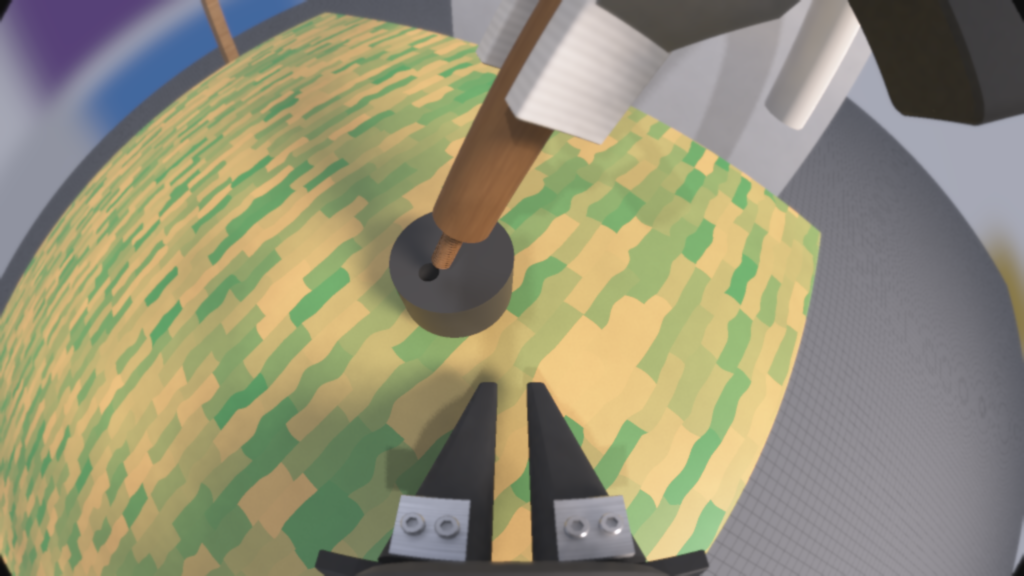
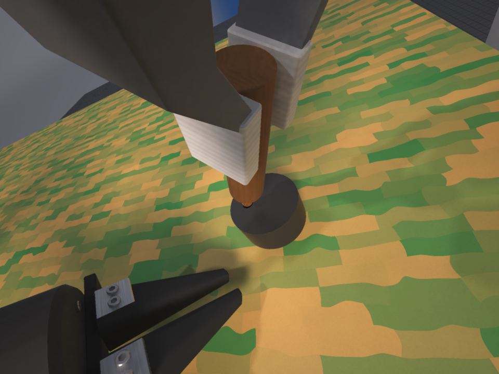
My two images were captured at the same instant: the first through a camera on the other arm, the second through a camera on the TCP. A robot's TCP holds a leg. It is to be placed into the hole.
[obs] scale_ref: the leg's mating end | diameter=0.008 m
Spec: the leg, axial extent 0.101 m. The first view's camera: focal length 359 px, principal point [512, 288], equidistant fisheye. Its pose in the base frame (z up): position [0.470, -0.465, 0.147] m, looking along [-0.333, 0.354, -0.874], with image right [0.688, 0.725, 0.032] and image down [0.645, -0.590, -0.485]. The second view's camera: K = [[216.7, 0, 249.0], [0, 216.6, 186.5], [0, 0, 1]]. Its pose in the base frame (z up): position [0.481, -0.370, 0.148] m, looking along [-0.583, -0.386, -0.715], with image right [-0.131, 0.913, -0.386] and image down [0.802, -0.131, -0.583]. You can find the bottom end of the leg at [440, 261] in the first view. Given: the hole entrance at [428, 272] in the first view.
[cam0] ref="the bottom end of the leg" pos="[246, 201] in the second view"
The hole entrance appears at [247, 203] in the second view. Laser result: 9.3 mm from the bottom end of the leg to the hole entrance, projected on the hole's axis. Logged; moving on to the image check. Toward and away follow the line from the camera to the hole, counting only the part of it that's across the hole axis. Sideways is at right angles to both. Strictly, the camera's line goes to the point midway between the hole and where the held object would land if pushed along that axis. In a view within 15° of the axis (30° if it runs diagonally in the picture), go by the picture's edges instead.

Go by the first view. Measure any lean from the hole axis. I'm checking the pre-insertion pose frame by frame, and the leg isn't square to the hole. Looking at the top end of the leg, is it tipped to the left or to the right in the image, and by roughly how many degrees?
To the right, about 26°
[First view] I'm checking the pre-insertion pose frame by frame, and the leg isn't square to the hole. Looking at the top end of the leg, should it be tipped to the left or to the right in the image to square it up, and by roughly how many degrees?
To the left, about 26°
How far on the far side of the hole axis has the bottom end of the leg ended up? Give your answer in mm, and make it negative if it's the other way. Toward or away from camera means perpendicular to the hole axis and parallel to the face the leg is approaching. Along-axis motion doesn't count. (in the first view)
-2.9
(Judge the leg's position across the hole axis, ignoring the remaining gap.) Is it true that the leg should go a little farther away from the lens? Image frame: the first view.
Yes
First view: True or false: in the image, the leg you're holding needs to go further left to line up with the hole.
True
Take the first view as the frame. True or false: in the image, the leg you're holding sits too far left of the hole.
False
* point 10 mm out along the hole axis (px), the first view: [424, 258]
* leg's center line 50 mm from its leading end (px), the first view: [496, 155]
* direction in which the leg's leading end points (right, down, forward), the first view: [-0.44, 0.55, 0.70]
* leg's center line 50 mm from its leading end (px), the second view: [245, 163]
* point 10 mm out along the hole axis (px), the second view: [242, 195]
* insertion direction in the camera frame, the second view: [0.39, 0.58, 0.72]
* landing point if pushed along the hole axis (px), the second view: [252, 208]
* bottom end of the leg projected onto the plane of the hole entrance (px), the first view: [444, 274]
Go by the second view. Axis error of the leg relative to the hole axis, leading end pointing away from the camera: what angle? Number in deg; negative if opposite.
23
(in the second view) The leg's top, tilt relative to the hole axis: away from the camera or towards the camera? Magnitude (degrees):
towards, 23 degrees
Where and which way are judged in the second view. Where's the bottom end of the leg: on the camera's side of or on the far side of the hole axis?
camera's side
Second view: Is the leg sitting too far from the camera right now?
No
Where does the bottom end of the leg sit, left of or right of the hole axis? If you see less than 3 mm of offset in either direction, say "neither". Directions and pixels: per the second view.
neither
